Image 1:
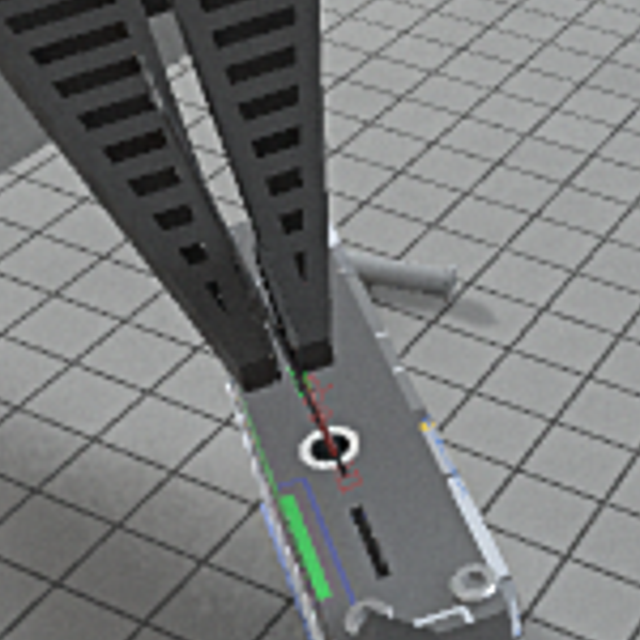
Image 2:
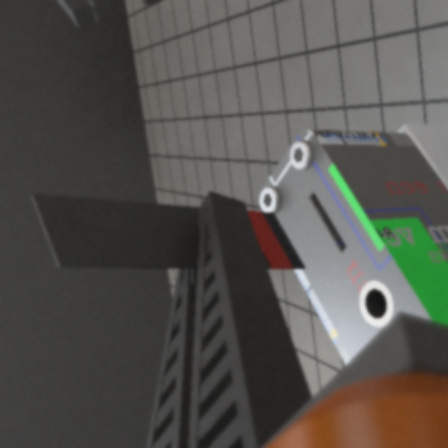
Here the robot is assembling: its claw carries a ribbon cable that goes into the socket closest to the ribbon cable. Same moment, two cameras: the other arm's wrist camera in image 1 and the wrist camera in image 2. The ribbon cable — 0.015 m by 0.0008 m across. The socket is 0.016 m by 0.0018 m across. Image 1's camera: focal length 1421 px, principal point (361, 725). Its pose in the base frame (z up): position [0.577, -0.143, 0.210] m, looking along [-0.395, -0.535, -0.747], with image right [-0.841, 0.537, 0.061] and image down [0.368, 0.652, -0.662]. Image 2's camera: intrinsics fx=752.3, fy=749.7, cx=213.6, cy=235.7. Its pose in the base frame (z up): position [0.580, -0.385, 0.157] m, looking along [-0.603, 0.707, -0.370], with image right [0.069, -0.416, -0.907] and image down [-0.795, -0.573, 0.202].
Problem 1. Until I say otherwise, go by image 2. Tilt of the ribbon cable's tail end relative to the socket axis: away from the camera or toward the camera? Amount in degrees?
Toward, 9 deg
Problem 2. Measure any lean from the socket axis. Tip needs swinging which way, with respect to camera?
Toward the camera.
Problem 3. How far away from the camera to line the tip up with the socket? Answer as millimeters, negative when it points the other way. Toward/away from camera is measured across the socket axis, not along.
+4
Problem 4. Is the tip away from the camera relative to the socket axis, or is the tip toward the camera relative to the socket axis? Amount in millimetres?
Toward, 4 mm
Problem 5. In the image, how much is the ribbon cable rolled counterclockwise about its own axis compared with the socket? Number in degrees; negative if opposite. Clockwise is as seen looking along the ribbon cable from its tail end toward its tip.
0
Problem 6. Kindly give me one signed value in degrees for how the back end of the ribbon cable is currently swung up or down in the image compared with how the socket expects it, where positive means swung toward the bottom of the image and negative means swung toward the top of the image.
-4°
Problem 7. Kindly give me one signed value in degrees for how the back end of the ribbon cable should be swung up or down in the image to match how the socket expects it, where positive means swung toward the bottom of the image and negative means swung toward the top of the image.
+4°
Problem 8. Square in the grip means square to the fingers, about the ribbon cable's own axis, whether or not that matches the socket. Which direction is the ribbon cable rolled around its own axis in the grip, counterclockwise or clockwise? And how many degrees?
0 deg
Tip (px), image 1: (332, 444)
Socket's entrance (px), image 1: (369, 540)
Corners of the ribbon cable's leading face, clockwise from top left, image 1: (317, 415), (322, 413), (348, 474), (343, 477)
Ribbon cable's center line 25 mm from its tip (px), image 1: (263, 307)
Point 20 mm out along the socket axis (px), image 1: (344, 438)
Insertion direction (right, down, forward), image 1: [0.18, 0.60, 0.78]
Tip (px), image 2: (288, 240)
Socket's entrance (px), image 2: (327, 221)
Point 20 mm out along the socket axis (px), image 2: (255, 225)
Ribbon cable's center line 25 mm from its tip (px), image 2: (198, 236)
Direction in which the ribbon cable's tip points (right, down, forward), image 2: [0.74, 0.03, 0.67]
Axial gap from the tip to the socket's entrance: 15 mm
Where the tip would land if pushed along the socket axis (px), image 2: (341, 236)
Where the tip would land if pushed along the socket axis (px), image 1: (351, 519)
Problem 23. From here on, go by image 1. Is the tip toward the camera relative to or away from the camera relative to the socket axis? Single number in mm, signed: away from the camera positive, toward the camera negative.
+5
